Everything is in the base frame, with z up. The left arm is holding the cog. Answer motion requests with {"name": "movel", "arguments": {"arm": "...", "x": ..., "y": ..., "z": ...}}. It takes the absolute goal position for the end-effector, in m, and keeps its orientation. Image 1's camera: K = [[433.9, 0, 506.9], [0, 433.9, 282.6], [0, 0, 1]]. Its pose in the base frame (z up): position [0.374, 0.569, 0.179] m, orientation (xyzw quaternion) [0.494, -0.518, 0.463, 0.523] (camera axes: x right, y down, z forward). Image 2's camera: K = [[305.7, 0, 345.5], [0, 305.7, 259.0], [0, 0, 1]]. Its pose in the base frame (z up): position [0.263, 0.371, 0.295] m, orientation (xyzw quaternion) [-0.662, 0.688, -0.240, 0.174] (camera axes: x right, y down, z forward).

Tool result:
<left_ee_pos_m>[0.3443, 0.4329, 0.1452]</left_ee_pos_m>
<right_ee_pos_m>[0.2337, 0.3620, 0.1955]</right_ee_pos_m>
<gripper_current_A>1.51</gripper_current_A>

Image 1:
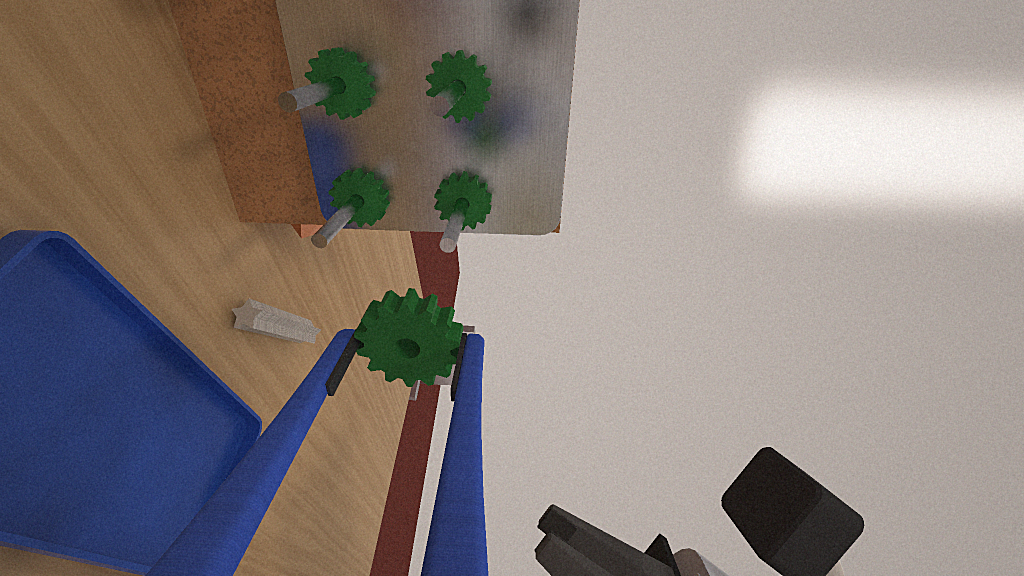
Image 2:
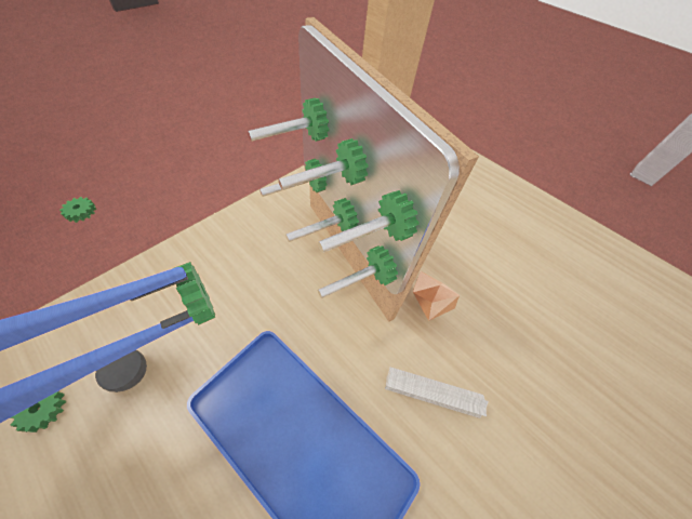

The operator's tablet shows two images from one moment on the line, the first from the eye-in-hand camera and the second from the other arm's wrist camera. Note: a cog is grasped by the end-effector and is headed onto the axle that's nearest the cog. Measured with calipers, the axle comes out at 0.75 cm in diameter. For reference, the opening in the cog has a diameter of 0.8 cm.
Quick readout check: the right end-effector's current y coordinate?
0.3620

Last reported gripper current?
1.51 A

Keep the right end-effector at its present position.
{"name": "movel", "arguments": {"arm": "right", "x": 0.2337, "y": 0.3620, "z": 0.1955}}
